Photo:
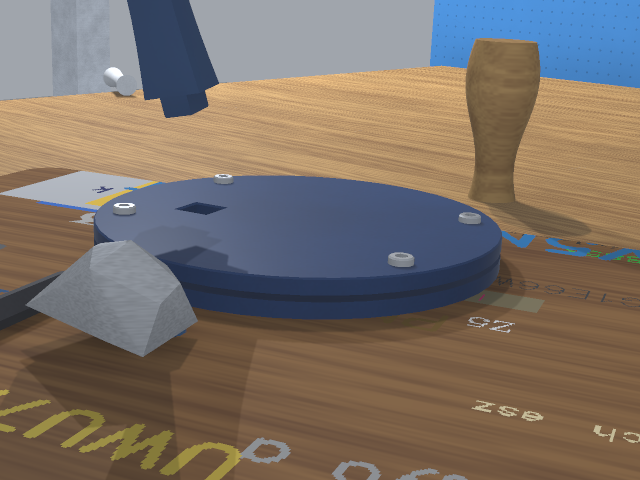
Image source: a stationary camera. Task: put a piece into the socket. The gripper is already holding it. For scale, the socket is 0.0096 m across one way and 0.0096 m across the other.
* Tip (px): (187, 112)
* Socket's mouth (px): (201, 208)
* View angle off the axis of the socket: 76.2°
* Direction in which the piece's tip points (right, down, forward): [0.21, 0.93, 0.31]
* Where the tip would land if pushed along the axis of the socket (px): (186, 211)
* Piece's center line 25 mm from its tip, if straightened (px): (188, 15)

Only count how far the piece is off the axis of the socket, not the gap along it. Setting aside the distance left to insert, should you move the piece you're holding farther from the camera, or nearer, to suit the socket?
Farther

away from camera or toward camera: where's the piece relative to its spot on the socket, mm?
toward camera, 3.6 mm

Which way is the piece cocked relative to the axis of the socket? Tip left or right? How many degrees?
Right, 15.1°
